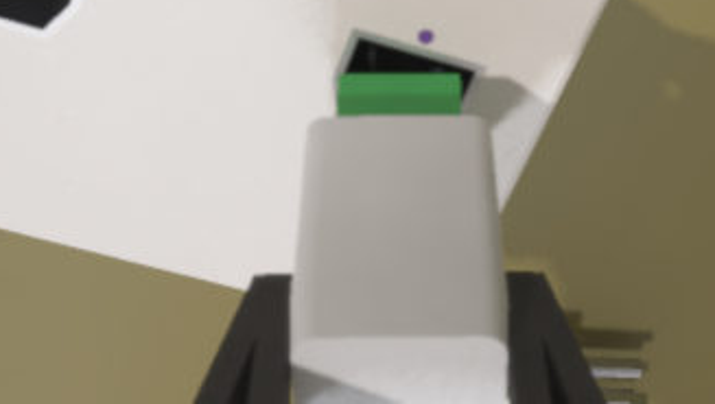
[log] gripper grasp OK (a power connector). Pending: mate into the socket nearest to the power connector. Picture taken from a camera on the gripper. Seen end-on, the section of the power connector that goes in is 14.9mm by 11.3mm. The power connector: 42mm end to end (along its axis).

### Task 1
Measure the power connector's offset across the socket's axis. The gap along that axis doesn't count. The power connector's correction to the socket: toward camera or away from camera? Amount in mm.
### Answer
Toward camera, 1.7 mm.

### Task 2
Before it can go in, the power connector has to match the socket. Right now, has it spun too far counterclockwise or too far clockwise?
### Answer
counterclockwise

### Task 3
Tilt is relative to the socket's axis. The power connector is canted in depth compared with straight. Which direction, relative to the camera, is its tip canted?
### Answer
Toward the camera

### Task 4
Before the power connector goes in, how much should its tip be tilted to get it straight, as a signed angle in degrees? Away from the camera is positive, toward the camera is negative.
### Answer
+3°

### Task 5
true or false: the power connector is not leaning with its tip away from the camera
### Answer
true
